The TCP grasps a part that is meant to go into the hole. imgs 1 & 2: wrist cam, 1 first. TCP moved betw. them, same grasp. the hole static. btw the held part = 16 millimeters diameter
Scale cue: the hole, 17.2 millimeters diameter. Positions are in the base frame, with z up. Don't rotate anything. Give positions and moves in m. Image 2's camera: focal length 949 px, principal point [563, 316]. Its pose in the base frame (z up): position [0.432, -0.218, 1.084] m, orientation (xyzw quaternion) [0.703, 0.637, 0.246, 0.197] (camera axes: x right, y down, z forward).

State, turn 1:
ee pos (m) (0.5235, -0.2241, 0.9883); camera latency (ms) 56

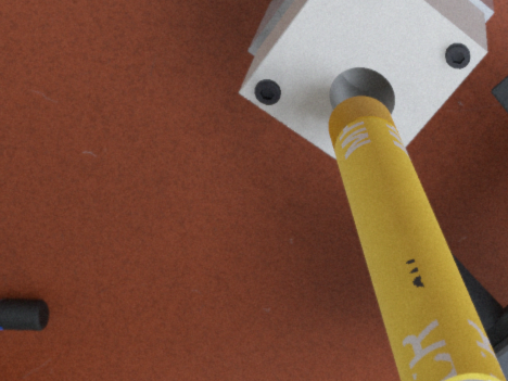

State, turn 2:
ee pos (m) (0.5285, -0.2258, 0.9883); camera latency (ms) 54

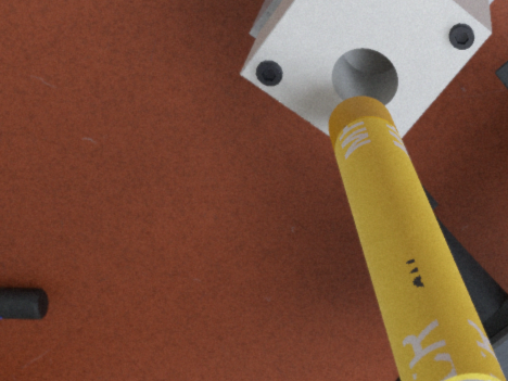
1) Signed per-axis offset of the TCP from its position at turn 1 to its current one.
(0.0050, -0.0017, 0.0000)
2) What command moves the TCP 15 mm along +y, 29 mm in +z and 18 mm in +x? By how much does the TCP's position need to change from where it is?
(0.0180, 0.0150, 0.0290)
